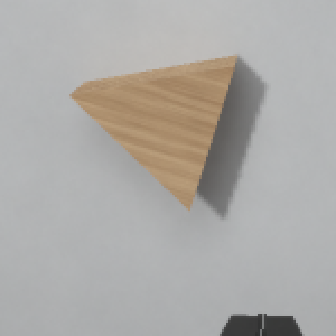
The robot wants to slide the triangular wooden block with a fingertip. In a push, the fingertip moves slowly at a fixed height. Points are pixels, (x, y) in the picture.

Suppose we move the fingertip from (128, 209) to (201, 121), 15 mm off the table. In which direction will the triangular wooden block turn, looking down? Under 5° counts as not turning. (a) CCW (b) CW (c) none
a
